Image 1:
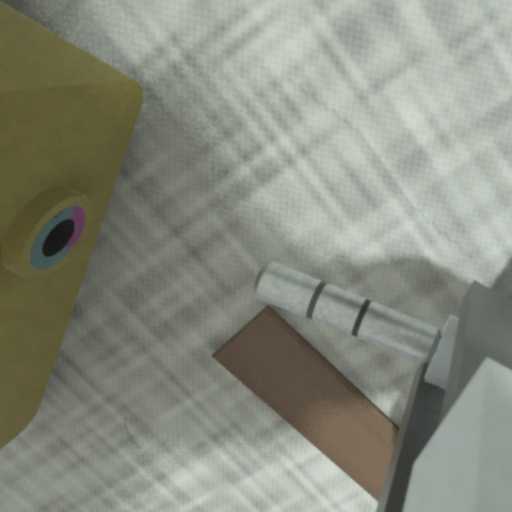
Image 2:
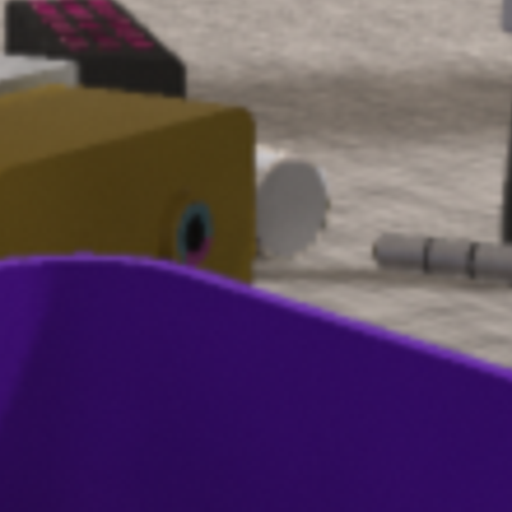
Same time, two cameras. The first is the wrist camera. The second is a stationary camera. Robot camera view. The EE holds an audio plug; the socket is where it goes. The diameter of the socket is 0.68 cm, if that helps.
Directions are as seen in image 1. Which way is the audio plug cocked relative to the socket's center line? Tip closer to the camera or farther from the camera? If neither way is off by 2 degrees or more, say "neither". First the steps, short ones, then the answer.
If it were straight, the audio plug would be seen about 80° from end-on
It's seen about 75° from end-on
Its back end leans 80 - 75 = 5° closer to the camera, so its tip points farther from the camera
Answer: farther

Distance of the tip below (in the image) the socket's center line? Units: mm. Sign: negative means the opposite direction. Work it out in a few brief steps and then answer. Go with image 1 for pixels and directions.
Tip at [260, 277], socket at [58, 237]
Gap along the axis ≈ 29.1 mm
Pushed straight in, it lands at [79, 179]
Its miss has a component of 61.2 px up in the image
Scale that way ≈ 6.74 px/mm
Offset = 61.2 / 6.74 = 9.1 mm
Answer: -9.1

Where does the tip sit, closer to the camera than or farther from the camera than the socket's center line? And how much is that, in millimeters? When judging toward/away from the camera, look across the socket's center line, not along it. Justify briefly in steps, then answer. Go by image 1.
Image 1: tip at [260, 277], socket at [58, 237]
Image 2: tip at [377, 250], socket at [194, 234]
Let g be the gap along the axis, d the offset away from image 1's camera, and s the offset downward in image 1
s ≈ -9.1 mm
In image 1 it looks 24.4 mm out along the axis: 0.92 g + 0.4 d + 0.02 s = 24.4
In image 2 it looks -2.0 mm across the axis (down is positive): 0.95 d - 0.3 s = -2.0
Solving: g = 28.9 mm, d = -5.0 mm
Answer: closer, 5.0 mm

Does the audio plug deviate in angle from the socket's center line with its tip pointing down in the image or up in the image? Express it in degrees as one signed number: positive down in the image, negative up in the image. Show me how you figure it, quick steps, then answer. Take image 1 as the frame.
Tip at [260, 277]
30 mm back along its center line: [437, 347]
If it were straight, that would be at [426, 367]
The difference has a component of 22.3 px up in the image
At about 6.04 px/mm, that's 22.3 / 6.04 = 3.7 mm
Its back end leans asin(3.7 / 30) = 7° that way, so its tip points down in the image
Answer: 7
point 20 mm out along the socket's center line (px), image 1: [182, 301]
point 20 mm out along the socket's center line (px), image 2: [297, 250]
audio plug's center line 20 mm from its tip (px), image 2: [494, 262]
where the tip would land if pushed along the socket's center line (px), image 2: [227, 227]

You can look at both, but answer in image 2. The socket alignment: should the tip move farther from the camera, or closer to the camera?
closer

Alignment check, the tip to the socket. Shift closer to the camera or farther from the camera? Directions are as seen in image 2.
closer
